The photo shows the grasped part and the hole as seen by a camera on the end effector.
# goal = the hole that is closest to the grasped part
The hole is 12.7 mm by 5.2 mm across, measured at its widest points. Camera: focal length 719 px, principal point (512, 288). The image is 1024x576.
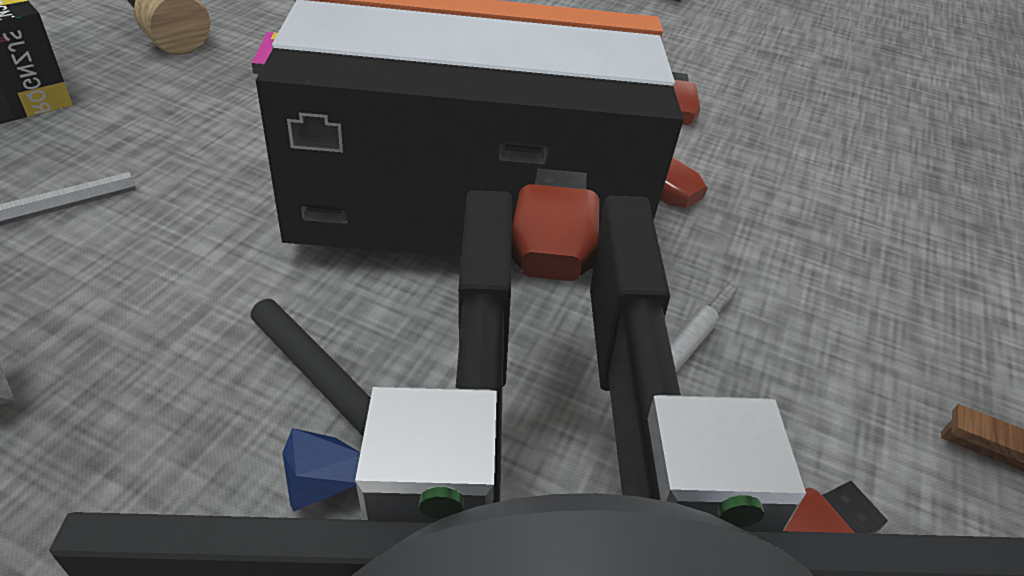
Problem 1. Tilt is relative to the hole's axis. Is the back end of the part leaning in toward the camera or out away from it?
toward
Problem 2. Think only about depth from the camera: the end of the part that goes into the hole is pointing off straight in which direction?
Away from the camera
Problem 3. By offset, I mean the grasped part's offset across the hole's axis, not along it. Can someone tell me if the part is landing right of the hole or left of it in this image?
It's landing right of it.
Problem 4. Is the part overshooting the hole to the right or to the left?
right
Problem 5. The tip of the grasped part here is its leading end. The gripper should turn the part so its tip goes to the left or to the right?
So the tip goes to the left.
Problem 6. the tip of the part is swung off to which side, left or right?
right
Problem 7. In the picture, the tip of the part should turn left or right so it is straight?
left
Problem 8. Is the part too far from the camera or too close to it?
Too close to the camera, by 8 mm.
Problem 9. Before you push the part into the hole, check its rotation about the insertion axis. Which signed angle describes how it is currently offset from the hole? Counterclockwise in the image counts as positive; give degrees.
+3°
